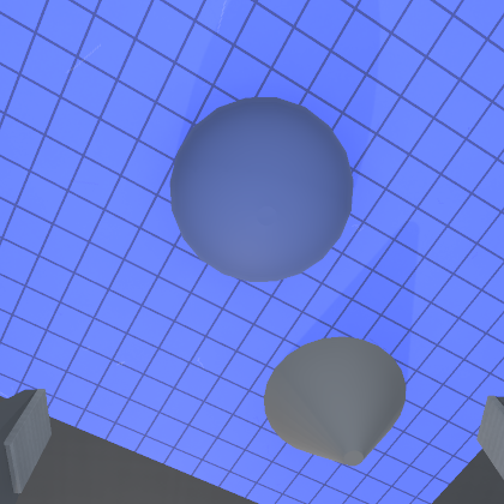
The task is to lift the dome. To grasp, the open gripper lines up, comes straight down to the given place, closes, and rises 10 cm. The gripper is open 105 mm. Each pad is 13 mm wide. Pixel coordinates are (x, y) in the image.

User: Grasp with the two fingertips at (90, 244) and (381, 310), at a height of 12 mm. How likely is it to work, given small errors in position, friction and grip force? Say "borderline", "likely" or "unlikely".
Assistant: unlikely
